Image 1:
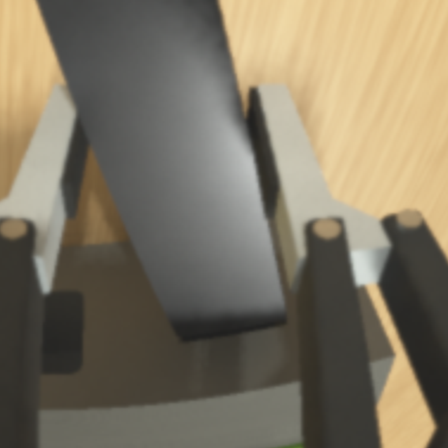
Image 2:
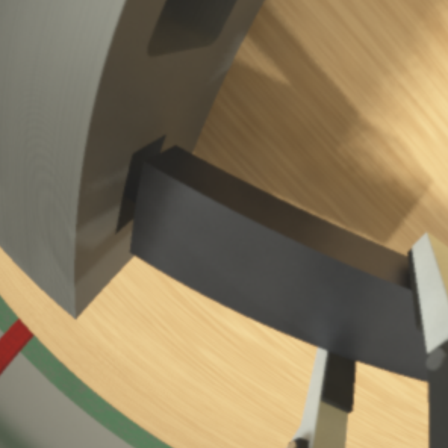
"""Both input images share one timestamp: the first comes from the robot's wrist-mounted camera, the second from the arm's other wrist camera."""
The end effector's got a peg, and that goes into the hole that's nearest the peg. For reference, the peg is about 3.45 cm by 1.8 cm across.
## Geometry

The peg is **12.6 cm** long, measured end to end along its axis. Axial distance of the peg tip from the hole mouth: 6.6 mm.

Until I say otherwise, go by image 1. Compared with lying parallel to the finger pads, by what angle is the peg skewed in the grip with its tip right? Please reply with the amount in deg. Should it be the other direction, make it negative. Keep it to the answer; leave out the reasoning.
13

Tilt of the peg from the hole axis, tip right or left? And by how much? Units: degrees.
7° right

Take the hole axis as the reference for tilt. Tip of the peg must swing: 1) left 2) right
1

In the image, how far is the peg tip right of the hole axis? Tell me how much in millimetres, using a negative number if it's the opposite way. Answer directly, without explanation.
0.2

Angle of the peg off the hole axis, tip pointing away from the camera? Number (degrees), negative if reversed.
0

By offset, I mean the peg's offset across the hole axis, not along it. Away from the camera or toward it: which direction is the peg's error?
Toward the camera.

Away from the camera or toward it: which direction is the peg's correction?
Away from the camera.

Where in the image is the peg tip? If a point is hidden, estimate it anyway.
(229, 307)

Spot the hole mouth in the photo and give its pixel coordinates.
(229, 313)

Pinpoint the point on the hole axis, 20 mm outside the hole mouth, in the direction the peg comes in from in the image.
(226, 280)

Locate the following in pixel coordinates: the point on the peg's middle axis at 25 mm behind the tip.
(215, 264)

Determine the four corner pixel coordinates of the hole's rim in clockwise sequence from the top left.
(174, 300), (275, 283), (287, 324), (179, 343)

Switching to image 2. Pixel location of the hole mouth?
(138, 185)

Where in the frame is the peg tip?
(150, 199)

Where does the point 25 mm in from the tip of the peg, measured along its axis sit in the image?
(215, 235)

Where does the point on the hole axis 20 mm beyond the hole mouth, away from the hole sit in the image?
(185, 219)

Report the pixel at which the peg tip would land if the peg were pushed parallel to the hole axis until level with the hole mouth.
(135, 188)

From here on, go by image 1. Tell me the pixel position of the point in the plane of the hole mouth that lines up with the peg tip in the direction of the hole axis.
(230, 317)
